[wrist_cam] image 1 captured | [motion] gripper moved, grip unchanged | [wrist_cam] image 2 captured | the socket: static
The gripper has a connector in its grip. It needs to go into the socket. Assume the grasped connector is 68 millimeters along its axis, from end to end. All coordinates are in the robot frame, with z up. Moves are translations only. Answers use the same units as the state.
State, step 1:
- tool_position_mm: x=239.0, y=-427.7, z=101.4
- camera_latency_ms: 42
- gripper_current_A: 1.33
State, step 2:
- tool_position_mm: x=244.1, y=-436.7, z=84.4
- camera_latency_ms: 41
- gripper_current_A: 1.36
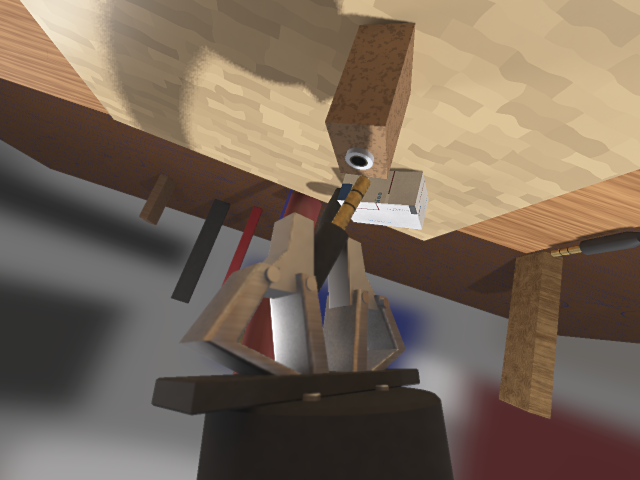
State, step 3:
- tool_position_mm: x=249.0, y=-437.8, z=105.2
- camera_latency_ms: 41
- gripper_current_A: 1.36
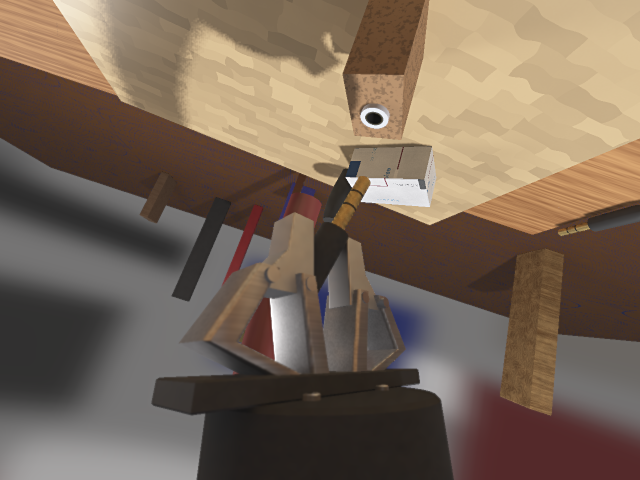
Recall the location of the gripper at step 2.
x=244.1, y=-436.7, z=84.4

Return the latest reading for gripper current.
1.36 A

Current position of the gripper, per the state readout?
x=249.0, y=-437.8, z=105.2

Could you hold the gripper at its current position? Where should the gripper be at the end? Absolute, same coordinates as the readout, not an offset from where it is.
x=249.0, y=-437.8, z=105.2
